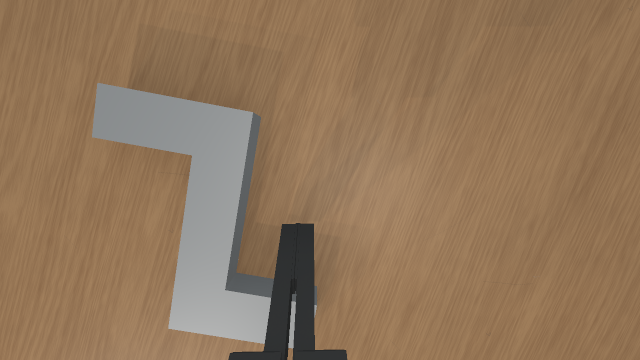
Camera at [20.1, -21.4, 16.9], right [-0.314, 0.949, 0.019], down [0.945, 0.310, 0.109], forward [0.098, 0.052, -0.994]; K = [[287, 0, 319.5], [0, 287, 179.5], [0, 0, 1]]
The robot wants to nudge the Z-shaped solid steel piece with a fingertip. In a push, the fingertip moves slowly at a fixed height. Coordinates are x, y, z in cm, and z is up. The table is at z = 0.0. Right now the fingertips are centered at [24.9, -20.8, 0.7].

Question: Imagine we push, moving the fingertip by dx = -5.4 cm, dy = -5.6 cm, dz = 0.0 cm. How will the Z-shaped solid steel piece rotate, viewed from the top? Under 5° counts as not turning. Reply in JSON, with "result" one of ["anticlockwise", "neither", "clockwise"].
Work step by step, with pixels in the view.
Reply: The push goes from [298, 230] to [230, 109].
In the view, it goes mostly up.
The center of mass is at [216, 219].
The push's line passes right of the center of mass.
Pushing up, right of the center of mass, turns it counterclockwise.
Answer: {"result": "anticlockwise"}

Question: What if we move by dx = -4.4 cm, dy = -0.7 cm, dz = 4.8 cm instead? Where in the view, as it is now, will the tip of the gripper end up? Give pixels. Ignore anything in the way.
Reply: [308, 156]

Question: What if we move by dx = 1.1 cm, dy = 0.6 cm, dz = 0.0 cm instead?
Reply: [301, 249]

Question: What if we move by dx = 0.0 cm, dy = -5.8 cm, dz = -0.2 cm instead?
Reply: [202, 199]
